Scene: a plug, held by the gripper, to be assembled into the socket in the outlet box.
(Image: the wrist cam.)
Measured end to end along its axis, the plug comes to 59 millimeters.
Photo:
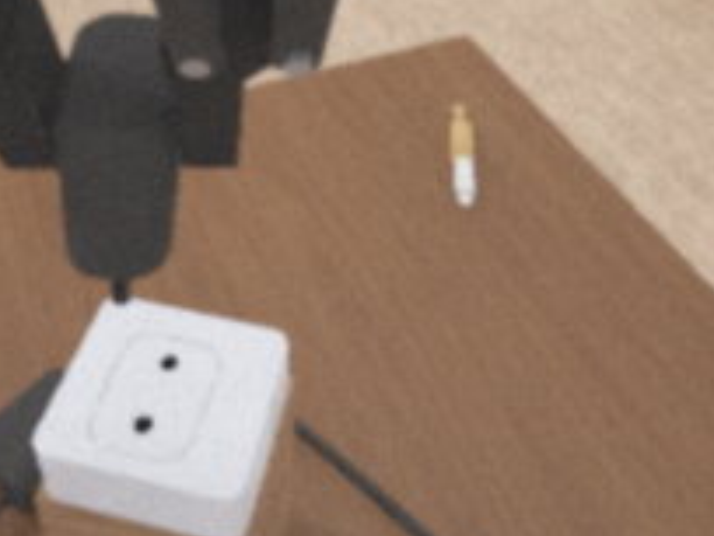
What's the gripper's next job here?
Swing the plug's upper end 4.1° to the left and 4.6° further from the camera, pivoting on its tip. Twist it 15.7° clockwise, as seen from its upper end. Move the plug 3 mm to the right and 6 mm further from the camera. Then push it straight in.
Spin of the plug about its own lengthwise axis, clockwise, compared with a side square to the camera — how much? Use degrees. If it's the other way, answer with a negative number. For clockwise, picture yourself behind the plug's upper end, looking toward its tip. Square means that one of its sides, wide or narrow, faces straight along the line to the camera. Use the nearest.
+8.5
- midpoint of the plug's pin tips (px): [127, 263]
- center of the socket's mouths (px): [156, 392]
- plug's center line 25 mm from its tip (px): [125, 189]
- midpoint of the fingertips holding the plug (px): [127, 125]
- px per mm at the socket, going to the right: 3.8
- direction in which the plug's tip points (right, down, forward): [-0.13, 0.77, 0.62]
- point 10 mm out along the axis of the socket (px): [153, 371]
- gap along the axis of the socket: 61 mm
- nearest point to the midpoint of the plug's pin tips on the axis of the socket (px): [136, 241]
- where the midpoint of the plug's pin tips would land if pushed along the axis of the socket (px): [149, 415]
